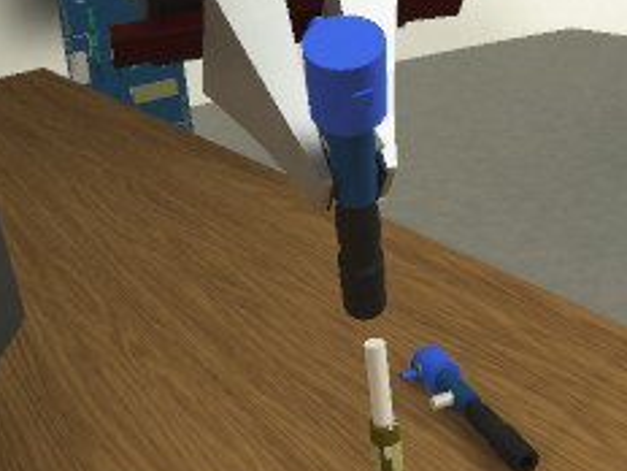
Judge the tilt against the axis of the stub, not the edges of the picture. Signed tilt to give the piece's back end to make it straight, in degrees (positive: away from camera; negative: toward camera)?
+31°
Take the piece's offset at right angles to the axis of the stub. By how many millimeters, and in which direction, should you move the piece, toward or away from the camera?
5 mm toward the camera
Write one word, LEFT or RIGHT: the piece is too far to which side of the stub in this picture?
LEFT
